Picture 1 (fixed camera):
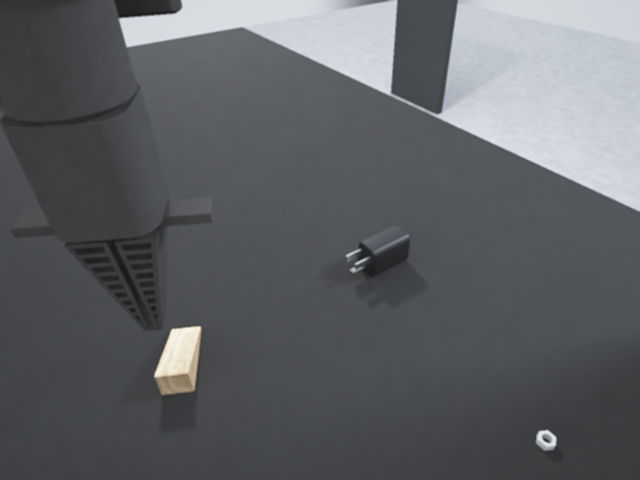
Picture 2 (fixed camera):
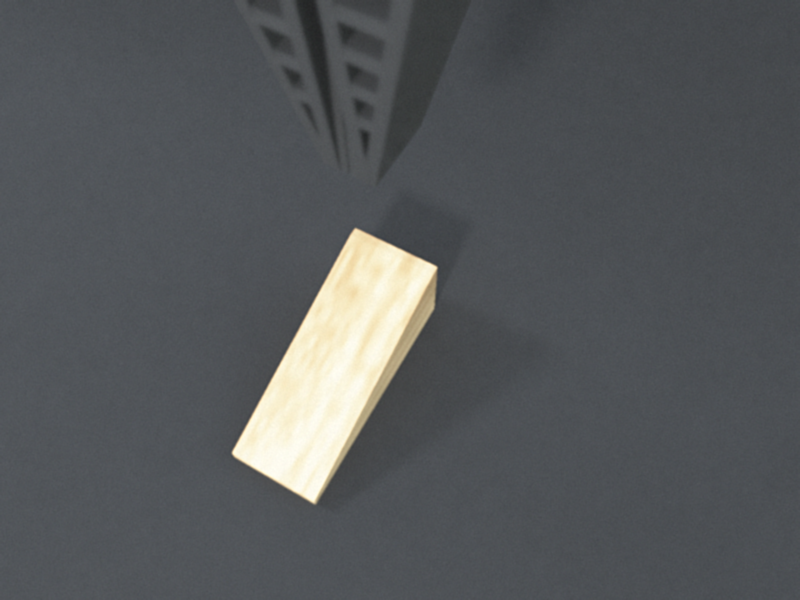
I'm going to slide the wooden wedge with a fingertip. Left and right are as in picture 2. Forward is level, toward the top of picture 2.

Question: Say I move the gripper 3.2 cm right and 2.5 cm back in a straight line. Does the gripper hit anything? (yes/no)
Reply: no
